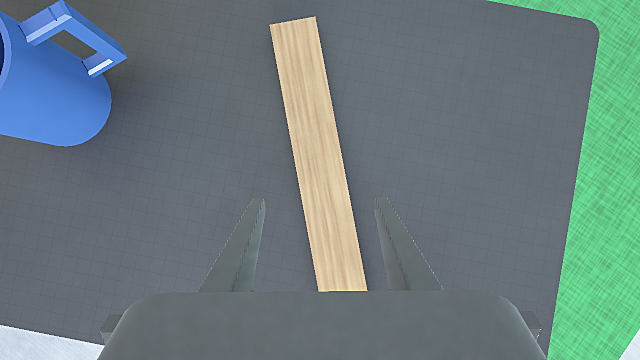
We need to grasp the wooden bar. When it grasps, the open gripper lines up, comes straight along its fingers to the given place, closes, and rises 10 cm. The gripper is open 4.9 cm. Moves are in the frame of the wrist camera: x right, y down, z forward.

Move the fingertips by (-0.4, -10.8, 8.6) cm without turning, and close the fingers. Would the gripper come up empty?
Yes.

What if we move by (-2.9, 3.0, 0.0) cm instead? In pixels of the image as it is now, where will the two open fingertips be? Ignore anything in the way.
(199, 270) and (309, 269)

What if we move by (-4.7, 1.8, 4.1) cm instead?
(190, 232) and (279, 231)

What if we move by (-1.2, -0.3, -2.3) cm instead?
(225, 201) and (350, 199)

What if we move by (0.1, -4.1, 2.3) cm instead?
(274, 120) and (370, 120)
